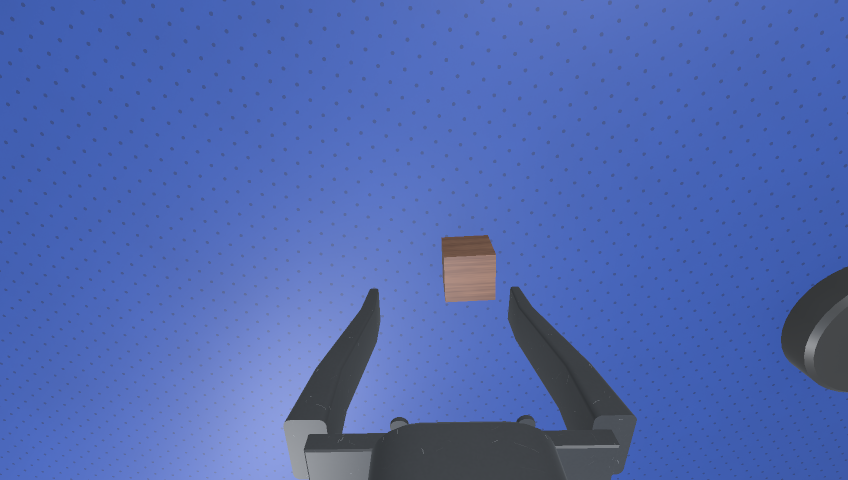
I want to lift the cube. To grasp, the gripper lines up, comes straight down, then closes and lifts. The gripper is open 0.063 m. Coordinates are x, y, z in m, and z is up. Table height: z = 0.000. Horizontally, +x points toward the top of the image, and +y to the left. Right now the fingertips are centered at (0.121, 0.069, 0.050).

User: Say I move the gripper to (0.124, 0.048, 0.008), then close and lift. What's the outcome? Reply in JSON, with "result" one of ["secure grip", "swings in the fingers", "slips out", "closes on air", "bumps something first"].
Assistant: {"result": "secure grip"}
